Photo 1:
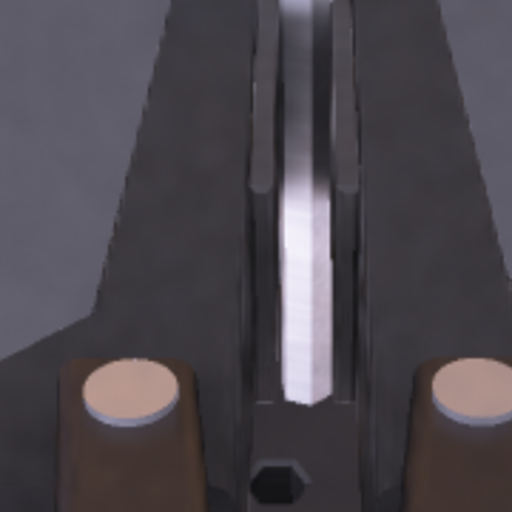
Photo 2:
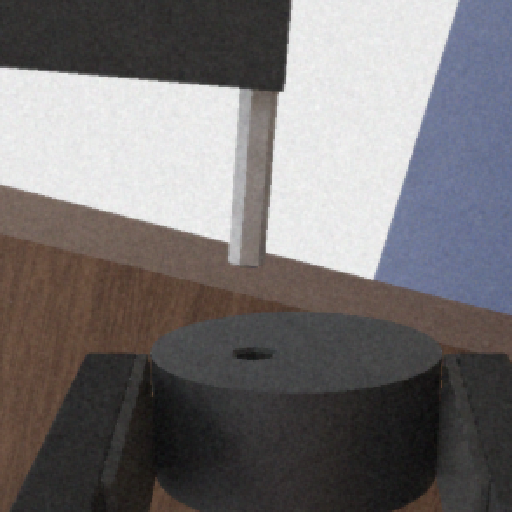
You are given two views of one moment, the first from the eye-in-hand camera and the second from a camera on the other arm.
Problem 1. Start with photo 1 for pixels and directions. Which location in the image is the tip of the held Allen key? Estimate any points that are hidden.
[306, 391]
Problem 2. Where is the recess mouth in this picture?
[276, 481]
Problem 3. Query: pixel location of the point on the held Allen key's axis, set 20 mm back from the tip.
[306, 190]
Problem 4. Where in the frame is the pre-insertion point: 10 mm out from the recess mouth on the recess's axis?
[275, 399]
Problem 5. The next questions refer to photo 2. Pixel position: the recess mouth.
[254, 353]
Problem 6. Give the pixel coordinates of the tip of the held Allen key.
[246, 264]
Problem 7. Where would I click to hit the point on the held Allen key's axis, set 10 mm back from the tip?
[252, 176]
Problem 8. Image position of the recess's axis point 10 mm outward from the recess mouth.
[252, 272]
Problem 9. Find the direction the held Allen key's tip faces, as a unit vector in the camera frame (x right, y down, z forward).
[-0.08, 0.93, 0.37]
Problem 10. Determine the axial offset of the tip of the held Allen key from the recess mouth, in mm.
11.5
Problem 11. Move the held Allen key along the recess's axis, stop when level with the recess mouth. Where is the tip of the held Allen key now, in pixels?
[248, 359]
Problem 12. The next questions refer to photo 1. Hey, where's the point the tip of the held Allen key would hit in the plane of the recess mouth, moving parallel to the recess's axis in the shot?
[307, 486]
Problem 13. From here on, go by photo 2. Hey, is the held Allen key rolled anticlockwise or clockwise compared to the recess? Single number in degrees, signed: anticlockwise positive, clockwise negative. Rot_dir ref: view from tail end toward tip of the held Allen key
-20
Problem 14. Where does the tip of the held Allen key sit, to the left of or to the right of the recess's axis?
left
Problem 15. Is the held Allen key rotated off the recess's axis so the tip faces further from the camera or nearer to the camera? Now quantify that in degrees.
1° further
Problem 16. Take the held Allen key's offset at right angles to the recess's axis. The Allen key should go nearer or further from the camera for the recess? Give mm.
Further, 2.6 mm.
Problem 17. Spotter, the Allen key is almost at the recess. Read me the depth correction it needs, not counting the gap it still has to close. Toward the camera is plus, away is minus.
-2.6 mm
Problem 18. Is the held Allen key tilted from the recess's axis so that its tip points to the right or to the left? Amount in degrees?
5° left
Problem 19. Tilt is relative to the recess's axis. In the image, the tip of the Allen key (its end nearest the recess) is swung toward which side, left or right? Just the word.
left
